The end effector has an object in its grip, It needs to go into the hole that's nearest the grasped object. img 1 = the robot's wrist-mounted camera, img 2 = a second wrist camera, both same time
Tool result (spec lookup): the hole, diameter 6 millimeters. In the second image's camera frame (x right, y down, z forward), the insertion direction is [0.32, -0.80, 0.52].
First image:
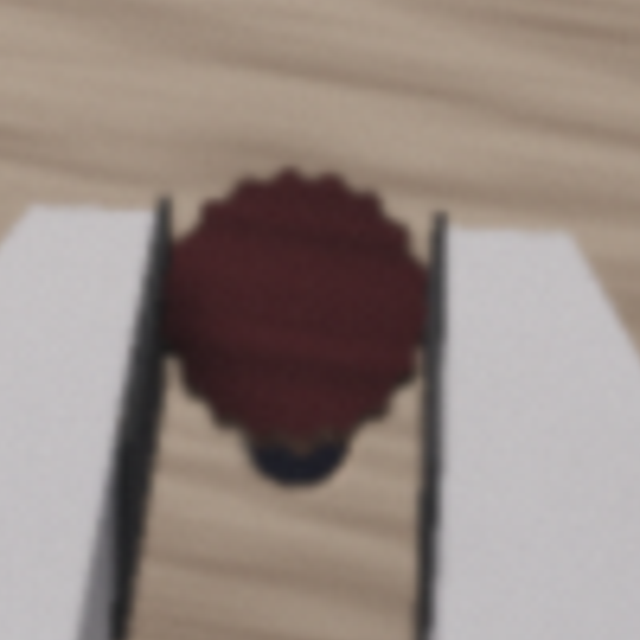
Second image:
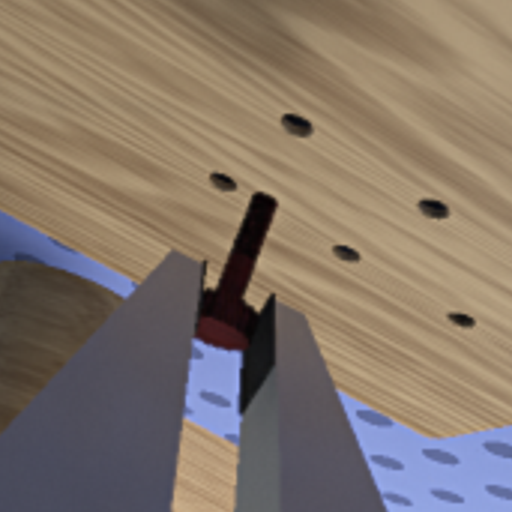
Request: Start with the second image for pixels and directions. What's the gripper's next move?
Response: It's lined up and straight, so slide it straight in.
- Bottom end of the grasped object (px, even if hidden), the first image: (301, 389)
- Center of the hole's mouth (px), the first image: (298, 434)
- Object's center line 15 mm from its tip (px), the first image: (298, 341)
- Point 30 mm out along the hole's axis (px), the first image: (291, 347)
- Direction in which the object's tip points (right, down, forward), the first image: [-0.02, 0.31, 0.95]
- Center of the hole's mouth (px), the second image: (295, 125)
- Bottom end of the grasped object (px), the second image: (265, 199)
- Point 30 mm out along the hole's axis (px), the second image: (241, 268)
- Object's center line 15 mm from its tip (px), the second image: (236, 274)
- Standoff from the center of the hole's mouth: 0.016 m
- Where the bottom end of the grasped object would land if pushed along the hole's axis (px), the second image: (293, 125)
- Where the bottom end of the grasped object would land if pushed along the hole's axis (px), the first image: (304, 434)
